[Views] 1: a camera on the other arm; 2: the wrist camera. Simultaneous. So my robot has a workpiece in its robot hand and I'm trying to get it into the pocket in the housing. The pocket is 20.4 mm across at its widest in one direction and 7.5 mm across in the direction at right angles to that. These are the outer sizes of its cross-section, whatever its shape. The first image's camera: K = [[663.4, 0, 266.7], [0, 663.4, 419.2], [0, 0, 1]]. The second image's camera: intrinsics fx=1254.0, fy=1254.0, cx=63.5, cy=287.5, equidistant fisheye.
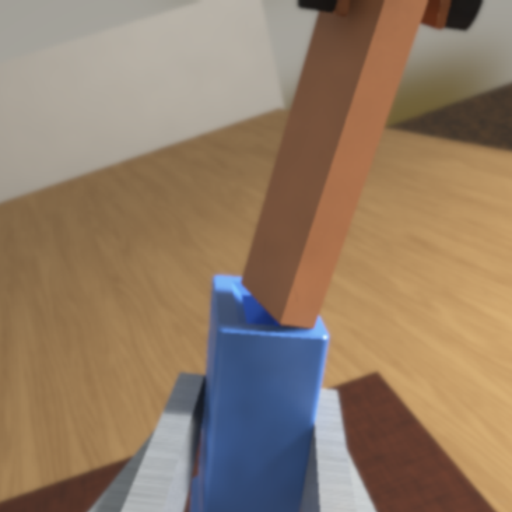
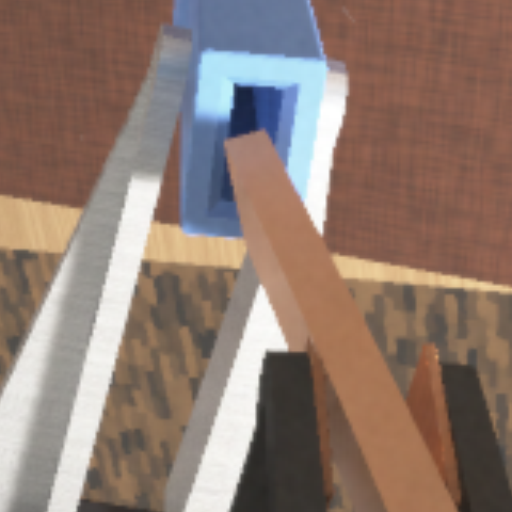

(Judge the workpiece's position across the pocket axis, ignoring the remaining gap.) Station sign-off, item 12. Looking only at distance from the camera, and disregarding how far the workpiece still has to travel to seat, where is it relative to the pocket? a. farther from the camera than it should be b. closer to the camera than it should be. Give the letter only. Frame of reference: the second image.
a
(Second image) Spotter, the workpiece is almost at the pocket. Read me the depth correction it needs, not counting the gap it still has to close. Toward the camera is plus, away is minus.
+6 mm
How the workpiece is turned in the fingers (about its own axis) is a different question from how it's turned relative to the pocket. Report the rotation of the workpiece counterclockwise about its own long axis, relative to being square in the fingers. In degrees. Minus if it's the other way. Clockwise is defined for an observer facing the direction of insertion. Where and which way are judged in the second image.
+17
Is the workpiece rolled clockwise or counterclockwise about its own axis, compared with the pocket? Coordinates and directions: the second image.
Counterclockwise
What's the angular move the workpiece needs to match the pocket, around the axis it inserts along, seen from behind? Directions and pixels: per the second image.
17 degrees clockwise
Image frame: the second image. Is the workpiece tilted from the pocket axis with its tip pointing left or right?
Left
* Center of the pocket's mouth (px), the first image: (265, 302)
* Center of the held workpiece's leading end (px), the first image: (274, 307)
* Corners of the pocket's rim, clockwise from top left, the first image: (242, 285), (279, 287), (292, 322), (249, 319)
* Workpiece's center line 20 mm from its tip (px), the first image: (309, 195)
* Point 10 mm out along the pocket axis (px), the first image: (271, 249)
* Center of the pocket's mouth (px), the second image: (251, 151)
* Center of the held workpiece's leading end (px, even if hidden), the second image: (254, 187)
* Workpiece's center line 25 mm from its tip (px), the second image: (296, 278)
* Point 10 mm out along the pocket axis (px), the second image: (255, 184)
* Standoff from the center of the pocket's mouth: 1 mm
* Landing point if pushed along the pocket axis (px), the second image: (253, 183)
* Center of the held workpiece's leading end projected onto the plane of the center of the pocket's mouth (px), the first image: (273, 312)
